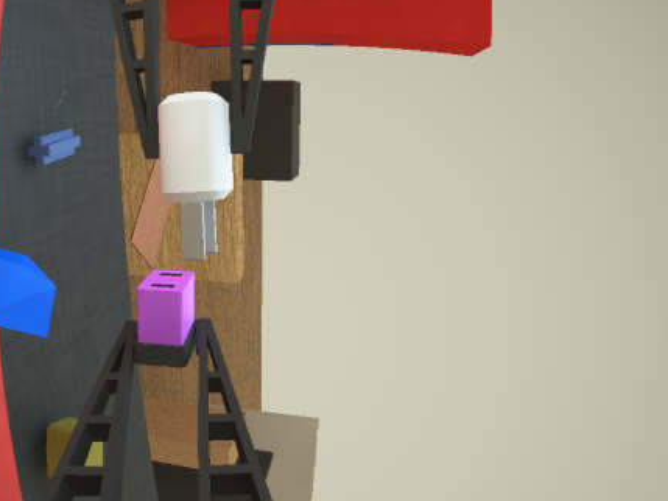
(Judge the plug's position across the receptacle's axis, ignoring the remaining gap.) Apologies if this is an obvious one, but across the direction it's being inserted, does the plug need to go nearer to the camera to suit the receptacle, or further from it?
further
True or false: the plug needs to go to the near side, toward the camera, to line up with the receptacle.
False
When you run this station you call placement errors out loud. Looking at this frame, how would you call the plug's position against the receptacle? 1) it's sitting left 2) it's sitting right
2
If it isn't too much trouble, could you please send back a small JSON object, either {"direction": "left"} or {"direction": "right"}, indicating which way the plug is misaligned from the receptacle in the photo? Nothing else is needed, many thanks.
{"direction": "right"}
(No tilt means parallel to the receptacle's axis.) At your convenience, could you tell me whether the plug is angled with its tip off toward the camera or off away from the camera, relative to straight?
Toward
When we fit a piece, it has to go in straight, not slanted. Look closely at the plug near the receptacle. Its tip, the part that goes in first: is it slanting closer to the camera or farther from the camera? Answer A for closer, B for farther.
A
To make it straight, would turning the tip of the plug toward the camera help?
No
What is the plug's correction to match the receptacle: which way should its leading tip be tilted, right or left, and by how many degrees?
Left, 4.1 degrees
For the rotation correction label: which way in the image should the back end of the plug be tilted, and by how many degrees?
Right, 4.1°
